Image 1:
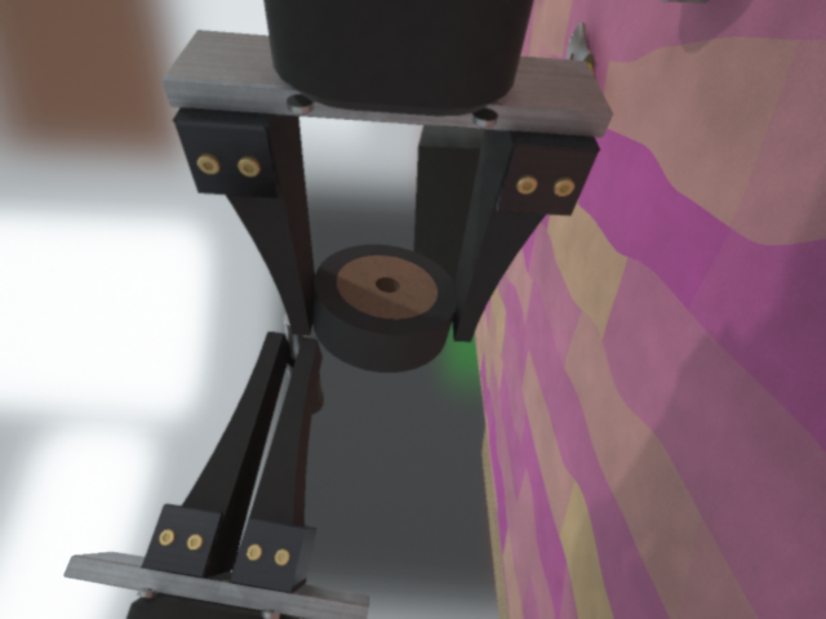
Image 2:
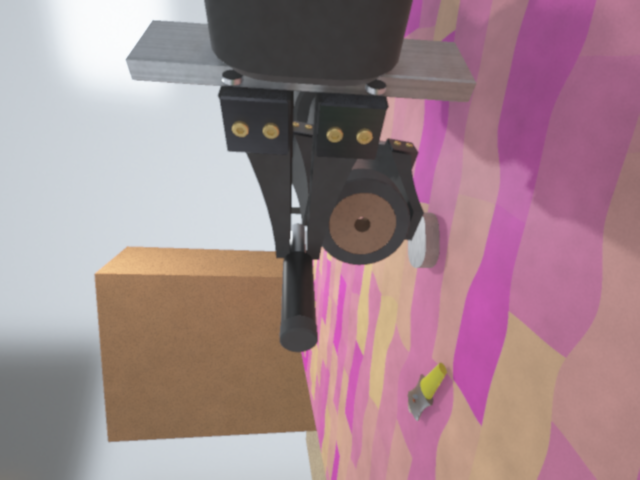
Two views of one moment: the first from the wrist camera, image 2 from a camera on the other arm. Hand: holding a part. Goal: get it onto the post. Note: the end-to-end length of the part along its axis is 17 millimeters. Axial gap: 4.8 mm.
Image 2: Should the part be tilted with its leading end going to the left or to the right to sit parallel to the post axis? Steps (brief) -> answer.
Leading end at (362, 224)
10 mm back along its center line: (360, 216)
If it were straight, that would be at (359, 213)
The difference has a component of 0.6 px to the right
At about 1.95 px/mm, that's 0.6 / 1.95 = 0.3 mm
Its tail end leans asin(0.3 / 10) = 2° that way, so its leading end points to the left
Answer: right
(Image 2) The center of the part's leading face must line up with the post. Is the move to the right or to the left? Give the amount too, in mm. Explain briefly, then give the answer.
Leading end at (362, 224), post at (297, 229)
Gap along the axis ≈ 4.8 mm
Pushed straight on, it lands at (363, 230)
Its miss has a component of 65.3 px to the right
Scale that way ≈ 2.09 px/mm
Offset = 65.3 / 2.09 = 31.2 mm
Answer: left, 31.2 mm
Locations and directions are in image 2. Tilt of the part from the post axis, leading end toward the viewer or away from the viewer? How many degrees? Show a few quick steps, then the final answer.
Leading end at (362, 224)
10 mm back along its center line: (360, 216)
If it were straight, that would be at (359, 213)
The difference has a component of 3.2 px away from the viewer
At about 1.6 px/mm, that's 3.2 / 1.6 = 2.0 mm
Its tail end leans asin(2.0 / 10) = 12° that way, so its leading end points toward the viewer
Answer: toward, 12°
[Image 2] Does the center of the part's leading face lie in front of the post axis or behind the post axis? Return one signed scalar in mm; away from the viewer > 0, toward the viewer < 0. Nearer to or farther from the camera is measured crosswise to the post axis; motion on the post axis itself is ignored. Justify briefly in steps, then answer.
Image 2: leading end at (362, 224), post at (297, 229)
Image 1: leading end at (381, 323), post at (293, 317)
Let g be the gap along the axis, d the offset away from image 2's camera, and s the offset to the right in image 2
s ≈ 31.2 mm
In image 2 it looks 1.9 mm out along the axis: 0.59 g - 0.8 d + 0.12 s = 1.9
In image 1 it looks -7.5 mm out along the axis: 0.63 g + 0.63 d - 0.46 s = -7.5
Solving: g = 4.9 mm, d = 5.9 mm
Answer: 5.9
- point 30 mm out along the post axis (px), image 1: (281, 258)
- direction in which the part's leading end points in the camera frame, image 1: [-0.17, 0.75, 0.64]
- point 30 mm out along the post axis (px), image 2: (297, 196)
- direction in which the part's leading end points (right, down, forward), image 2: [0.00, 0.45, -0.90]
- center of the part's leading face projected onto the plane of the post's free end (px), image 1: (380, 331)
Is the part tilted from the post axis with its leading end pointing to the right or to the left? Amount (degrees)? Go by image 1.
left, 7°
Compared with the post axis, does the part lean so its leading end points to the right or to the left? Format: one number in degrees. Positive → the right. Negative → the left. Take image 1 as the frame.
-7
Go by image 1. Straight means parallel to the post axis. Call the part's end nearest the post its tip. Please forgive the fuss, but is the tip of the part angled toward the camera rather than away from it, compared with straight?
Yes
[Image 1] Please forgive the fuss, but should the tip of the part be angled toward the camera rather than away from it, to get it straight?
No
